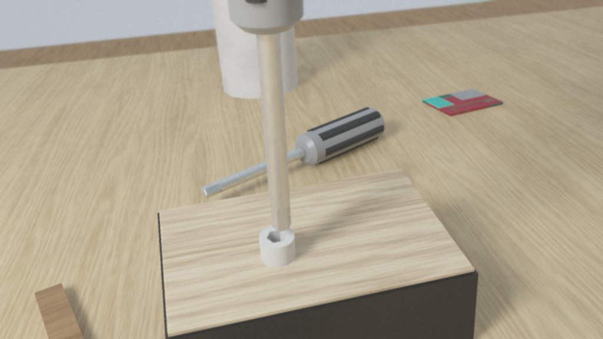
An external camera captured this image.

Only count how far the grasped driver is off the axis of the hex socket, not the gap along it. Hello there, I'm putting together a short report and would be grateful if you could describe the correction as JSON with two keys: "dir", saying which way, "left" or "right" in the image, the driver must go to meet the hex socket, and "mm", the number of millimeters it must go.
{"dir": "left", "mm": 2.1}
